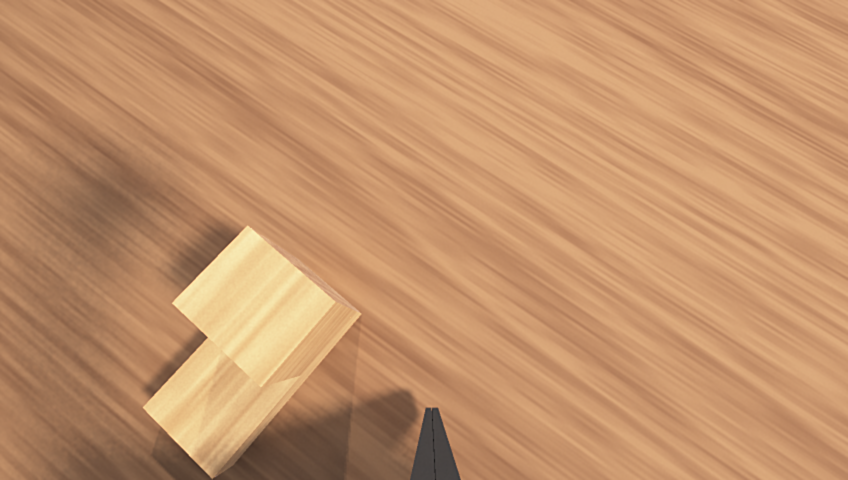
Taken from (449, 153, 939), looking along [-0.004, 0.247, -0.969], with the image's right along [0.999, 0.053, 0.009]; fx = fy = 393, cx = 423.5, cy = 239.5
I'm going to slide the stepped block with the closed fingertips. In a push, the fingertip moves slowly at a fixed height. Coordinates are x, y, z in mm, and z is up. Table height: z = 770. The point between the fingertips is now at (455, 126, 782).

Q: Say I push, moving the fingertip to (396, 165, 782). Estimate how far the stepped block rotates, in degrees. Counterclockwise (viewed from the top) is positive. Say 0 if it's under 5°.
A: 18

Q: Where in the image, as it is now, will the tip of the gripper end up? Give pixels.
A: (287, 301)

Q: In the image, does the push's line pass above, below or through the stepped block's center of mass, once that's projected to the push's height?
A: Above it
